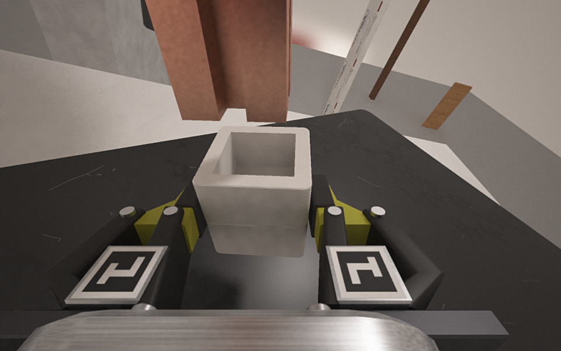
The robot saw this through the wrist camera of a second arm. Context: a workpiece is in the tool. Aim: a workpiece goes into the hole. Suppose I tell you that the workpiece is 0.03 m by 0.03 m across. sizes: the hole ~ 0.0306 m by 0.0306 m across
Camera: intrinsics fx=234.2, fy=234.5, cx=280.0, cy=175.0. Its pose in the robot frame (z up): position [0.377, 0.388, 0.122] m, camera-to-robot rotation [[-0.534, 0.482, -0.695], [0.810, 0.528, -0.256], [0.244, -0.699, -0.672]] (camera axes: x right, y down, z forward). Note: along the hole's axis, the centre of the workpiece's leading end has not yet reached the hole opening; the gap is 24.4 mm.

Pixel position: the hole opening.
[258, 151]
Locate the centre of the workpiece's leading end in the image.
[243, 100]
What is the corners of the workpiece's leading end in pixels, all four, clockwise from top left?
[213, 83], [291, 84], [286, 123], [182, 120]
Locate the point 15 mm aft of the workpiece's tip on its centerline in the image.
[238, 50]
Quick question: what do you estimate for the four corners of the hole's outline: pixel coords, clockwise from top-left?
[230, 132], [295, 133], [294, 176], [211, 173]
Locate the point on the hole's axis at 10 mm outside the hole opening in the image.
[256, 130]
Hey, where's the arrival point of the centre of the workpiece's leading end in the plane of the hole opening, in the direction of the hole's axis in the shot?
[250, 159]
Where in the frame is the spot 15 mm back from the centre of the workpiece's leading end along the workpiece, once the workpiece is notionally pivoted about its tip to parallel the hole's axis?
[238, 50]
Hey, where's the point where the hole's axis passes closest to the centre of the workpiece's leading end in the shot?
[253, 93]
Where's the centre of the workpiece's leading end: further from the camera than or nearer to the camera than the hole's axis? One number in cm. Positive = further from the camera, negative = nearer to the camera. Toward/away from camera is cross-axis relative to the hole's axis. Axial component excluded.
-0.50
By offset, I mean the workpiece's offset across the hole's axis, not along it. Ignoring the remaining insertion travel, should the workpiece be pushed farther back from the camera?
Yes.
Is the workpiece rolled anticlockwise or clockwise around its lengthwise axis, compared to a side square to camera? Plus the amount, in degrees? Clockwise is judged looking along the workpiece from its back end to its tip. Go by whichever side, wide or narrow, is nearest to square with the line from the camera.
14° clockwise
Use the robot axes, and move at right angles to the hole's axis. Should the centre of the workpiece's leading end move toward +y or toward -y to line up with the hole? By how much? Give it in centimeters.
0.07 cm -y
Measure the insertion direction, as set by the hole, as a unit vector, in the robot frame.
[-0.09, 0.25, -0.97]
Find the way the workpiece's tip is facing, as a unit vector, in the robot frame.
[-0.09, 0.25, -0.97]
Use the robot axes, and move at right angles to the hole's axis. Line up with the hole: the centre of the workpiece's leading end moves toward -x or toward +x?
-x
